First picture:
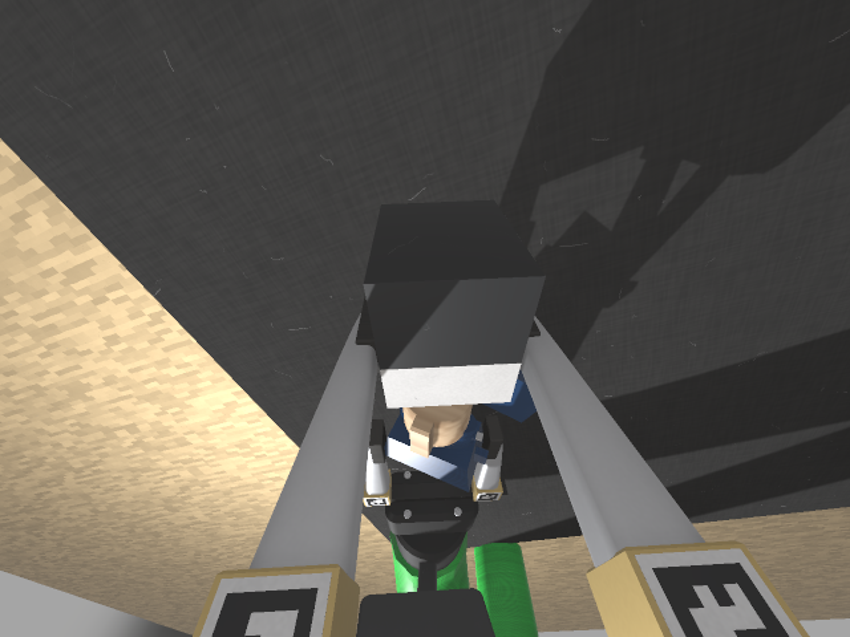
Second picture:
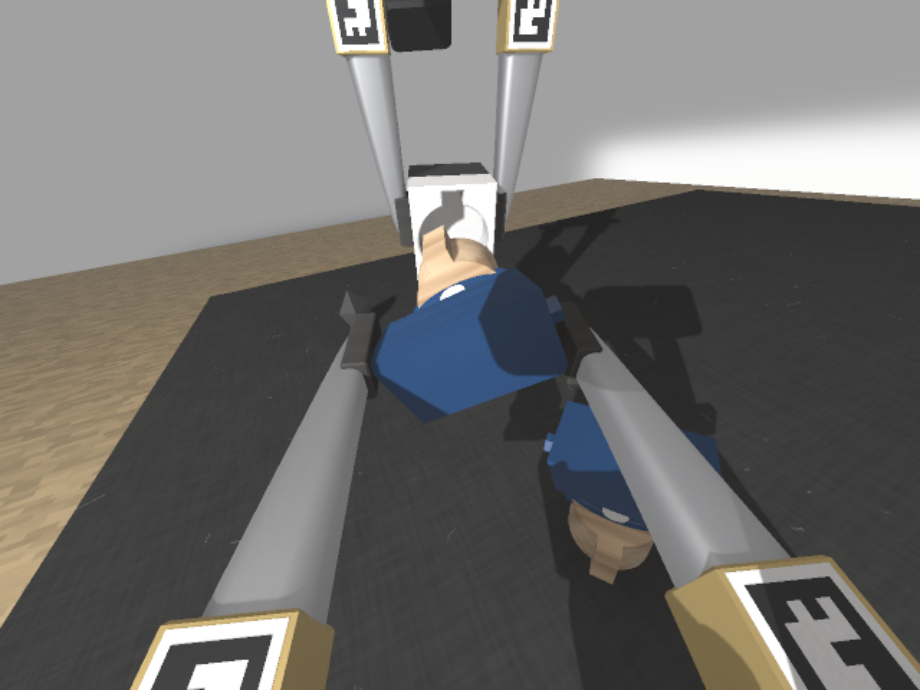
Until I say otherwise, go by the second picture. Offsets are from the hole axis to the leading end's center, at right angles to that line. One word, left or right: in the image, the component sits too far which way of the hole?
left
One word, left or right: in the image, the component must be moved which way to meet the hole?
right
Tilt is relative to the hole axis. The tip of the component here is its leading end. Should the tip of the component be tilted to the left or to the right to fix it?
The tip should be tilted to the left.
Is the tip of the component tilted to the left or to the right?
The tip is tilted to the right.
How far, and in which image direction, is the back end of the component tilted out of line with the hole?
2.2° to the left
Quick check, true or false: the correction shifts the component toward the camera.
True
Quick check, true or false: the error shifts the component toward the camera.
False
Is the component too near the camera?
No
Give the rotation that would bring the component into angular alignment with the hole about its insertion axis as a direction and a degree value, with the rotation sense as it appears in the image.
clockwise 25.0 deg
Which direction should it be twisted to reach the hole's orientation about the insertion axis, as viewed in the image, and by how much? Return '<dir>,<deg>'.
clockwise,25.0
